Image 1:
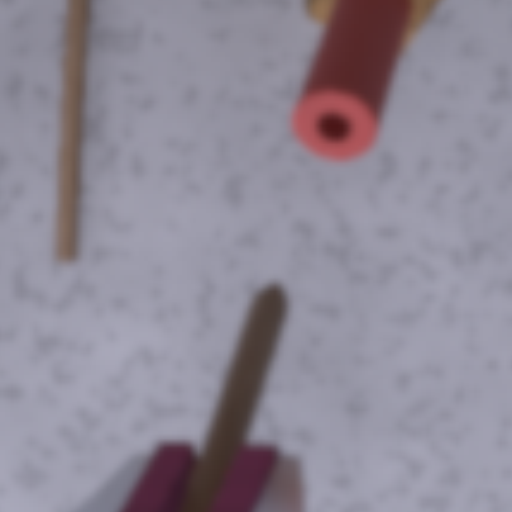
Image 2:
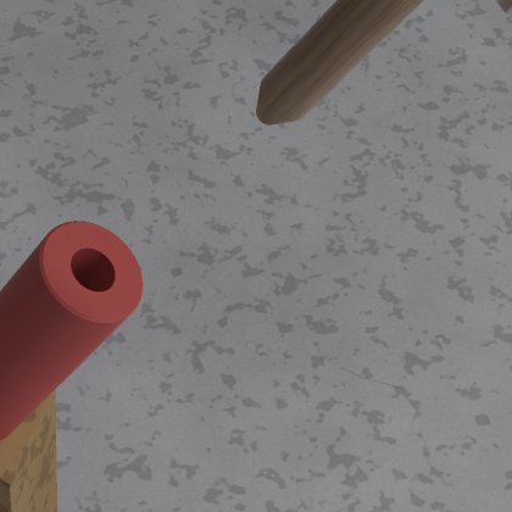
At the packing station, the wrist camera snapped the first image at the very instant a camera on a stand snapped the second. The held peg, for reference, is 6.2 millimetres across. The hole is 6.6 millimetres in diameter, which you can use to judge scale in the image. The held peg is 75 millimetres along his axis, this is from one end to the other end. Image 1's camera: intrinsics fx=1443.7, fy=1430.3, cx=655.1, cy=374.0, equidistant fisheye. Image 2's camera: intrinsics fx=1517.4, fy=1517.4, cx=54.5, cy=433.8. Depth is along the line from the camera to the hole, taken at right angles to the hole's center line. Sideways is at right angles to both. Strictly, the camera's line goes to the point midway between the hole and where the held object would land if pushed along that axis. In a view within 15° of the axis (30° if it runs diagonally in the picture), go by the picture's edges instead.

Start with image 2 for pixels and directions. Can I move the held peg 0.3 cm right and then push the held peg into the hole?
No. That move goes the wrong way. Shift the held peg 0.3 cm left. Then slide it straight in.
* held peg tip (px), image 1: (276, 287)
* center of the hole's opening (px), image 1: (334, 127)
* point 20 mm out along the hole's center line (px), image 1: (311, 199)
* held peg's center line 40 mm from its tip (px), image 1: (211, 486)
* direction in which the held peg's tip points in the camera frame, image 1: [0.05, -0.72, 0.69]
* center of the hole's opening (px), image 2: (93, 269)
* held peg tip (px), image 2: (265, 115)
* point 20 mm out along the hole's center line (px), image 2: (165, 191)
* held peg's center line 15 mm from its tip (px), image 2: (344, 36)
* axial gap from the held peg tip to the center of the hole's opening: 4.0 cm
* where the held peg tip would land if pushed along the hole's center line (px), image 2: (107, 283)
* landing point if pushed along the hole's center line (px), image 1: (324, 135)
